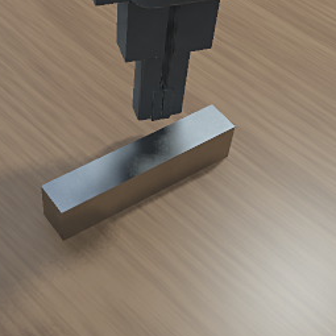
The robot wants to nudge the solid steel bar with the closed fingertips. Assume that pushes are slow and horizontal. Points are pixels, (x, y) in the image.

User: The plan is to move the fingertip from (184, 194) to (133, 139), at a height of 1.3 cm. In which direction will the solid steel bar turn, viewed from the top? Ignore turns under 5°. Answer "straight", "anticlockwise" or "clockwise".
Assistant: anticlockwise
